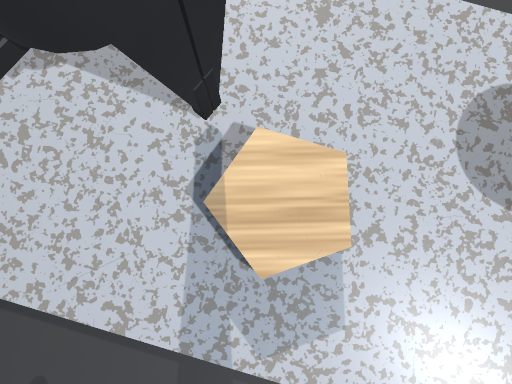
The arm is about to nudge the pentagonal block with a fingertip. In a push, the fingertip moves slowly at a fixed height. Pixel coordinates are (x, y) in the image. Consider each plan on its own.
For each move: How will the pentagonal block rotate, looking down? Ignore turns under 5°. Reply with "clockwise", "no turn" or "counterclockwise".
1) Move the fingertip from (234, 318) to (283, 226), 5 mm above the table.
counterclockwise
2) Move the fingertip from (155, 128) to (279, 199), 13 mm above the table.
no turn
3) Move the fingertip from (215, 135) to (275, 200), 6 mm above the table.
no turn
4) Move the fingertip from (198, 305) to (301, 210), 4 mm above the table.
counterclockwise
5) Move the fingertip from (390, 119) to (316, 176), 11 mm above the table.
no turn
